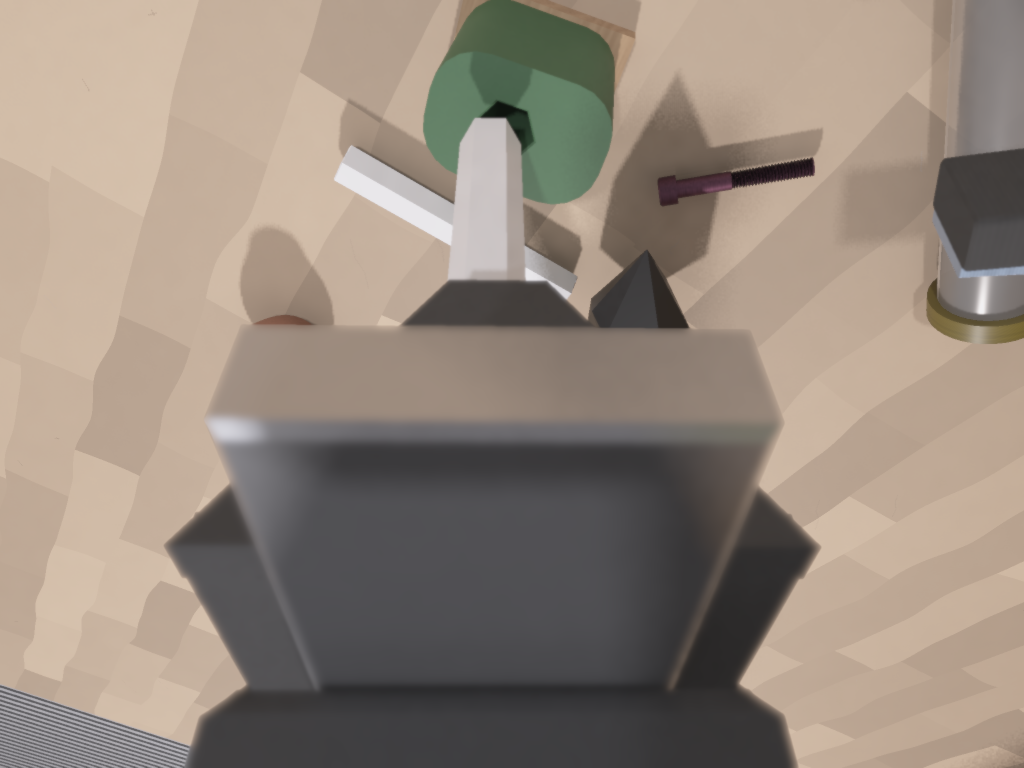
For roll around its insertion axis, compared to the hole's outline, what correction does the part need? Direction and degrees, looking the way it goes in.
Clockwise 15°

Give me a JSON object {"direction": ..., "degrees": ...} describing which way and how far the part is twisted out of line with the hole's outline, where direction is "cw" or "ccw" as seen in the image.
{"direction": "ccw", "degrees": 15}

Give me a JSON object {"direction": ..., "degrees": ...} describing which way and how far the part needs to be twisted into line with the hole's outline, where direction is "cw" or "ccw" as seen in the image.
{"direction": "cw", "degrees": 15}

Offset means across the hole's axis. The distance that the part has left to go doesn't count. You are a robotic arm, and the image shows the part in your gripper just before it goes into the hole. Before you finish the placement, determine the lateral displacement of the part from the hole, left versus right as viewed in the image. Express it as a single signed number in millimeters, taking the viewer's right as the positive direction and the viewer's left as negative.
-2.1 mm

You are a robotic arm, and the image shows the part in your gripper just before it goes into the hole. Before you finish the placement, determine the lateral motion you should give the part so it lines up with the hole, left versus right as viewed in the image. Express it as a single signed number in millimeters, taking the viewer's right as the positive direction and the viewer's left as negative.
+2.1 mm

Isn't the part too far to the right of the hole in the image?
No

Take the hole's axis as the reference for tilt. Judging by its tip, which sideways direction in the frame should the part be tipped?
Right

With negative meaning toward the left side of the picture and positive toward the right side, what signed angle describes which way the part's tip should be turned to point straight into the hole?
+8°
